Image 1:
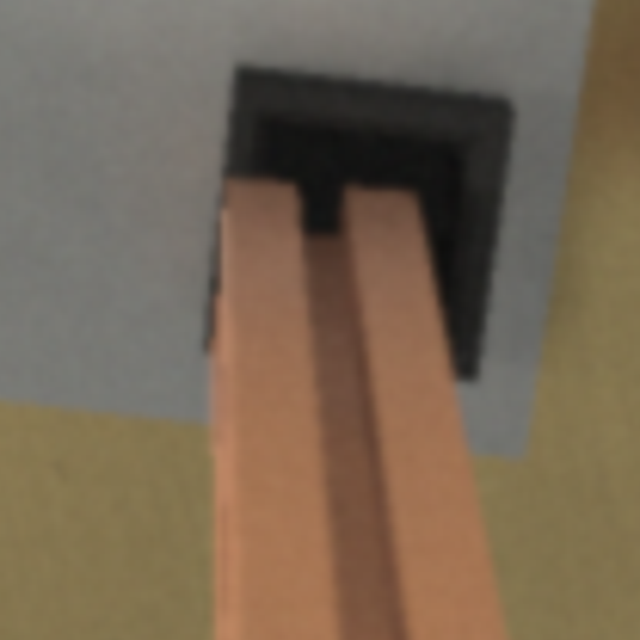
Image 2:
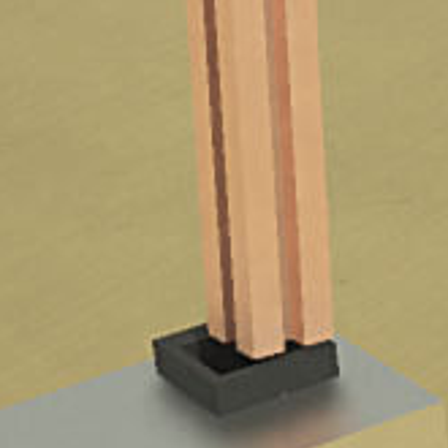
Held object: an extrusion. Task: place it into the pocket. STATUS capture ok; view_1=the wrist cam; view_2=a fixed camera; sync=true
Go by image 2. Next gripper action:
Swing the extrusion's tail end 3.6° left and 4.0° to the near side, pivoting on its tip. Twist it 2.3° clockwise, as seen from its tail end. Shift the extrusion 4.6 mm left and 1.4 mm to the far side. Then push it straight in.
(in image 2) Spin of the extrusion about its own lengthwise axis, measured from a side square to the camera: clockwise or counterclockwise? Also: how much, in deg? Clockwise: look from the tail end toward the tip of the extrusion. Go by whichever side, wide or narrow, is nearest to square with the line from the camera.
counterclockwise, 29.3°
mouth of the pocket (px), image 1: [358, 234]
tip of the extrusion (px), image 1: [312, 275]
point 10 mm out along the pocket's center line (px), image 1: [361, 264]
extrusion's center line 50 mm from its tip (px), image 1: [339, 533]
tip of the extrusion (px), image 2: [271, 335]
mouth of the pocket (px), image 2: [243, 341]
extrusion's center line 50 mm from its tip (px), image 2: [253, 46]
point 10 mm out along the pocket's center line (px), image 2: [236, 287]
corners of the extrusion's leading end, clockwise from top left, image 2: [208, 333], [287, 313], [333, 337], [254, 358]
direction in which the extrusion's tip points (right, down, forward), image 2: [0.00, 0.94, 0.33]
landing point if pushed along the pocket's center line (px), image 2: [271, 341]
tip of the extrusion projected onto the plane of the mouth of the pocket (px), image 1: [312, 272]
